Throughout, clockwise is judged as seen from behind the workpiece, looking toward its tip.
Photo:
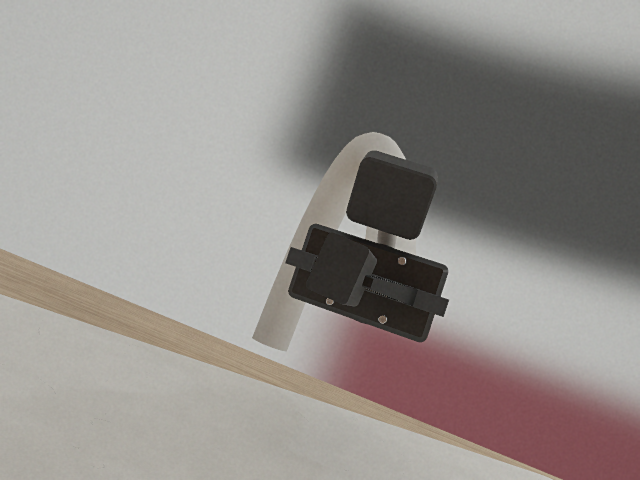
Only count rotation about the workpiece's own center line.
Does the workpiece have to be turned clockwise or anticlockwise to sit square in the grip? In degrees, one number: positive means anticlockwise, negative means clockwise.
-5

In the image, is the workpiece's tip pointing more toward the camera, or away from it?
Toward
